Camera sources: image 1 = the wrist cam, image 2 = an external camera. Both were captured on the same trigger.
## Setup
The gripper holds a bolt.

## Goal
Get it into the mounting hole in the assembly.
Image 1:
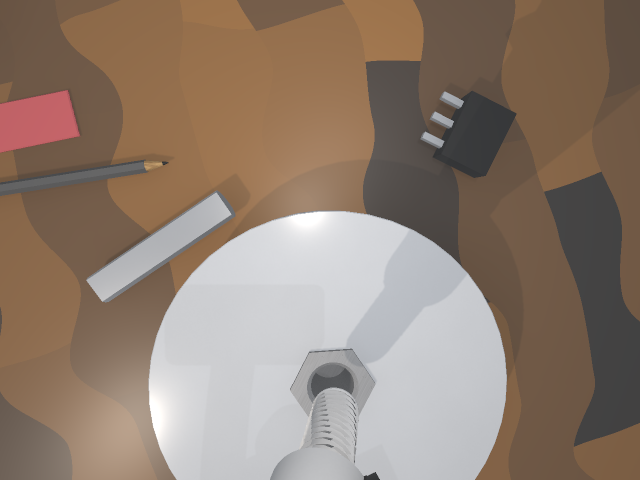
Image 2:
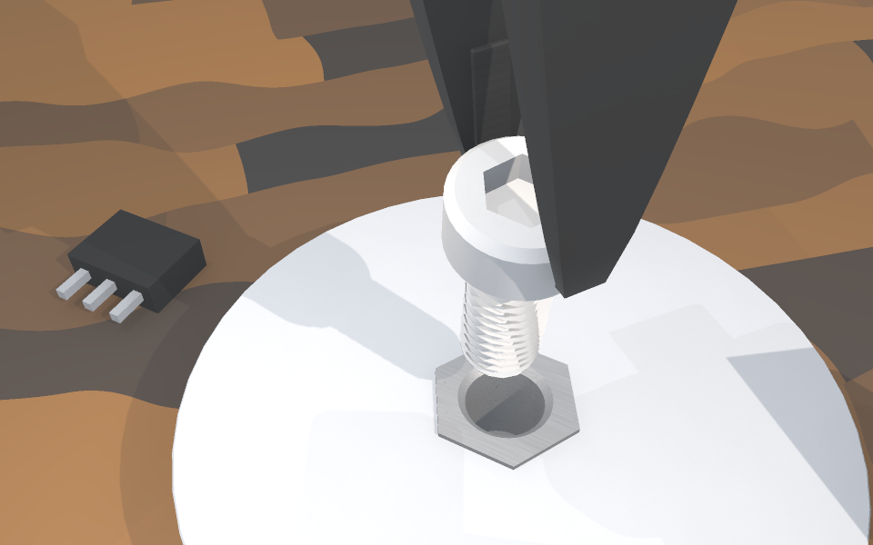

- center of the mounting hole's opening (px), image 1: [332, 387]
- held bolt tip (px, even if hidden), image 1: [335, 408]
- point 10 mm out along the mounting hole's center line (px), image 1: [334, 398]
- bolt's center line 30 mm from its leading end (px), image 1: [326, 460]
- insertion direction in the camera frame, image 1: [-0.03, -0.07, 1.00]
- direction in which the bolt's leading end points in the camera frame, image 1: [0.16, -0.09, 0.98]
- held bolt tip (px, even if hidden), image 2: [499, 343]
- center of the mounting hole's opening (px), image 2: [505, 397]
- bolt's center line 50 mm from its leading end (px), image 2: [521, 220]
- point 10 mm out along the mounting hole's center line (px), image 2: [507, 374]
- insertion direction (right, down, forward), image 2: [0.00, 0.71, 0.71]
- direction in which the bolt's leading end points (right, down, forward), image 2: [-0.02, 0.56, 0.83]
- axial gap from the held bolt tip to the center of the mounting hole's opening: 22.8 mm
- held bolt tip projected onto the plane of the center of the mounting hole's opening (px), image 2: [494, 398]
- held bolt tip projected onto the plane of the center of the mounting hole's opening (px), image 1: [331, 381]
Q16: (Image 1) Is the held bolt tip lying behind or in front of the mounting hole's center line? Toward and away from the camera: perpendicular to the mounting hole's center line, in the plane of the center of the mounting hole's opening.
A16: in front
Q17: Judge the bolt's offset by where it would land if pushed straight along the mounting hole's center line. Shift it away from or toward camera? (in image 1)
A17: Away
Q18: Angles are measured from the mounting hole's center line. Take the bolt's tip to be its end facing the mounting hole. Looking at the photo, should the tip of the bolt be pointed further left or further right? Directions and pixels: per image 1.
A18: It should be pointed further left.
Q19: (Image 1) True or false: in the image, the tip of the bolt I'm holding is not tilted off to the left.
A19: True
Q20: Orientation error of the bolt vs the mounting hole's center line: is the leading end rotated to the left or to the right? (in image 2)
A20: left
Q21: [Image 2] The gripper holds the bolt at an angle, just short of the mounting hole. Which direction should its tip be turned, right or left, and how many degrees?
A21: Right, 2 degrees
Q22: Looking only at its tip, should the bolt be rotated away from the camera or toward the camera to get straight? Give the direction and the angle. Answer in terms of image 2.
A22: Toward the camera, 11°
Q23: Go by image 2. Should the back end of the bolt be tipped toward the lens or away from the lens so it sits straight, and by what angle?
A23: Away from the lens, 11°
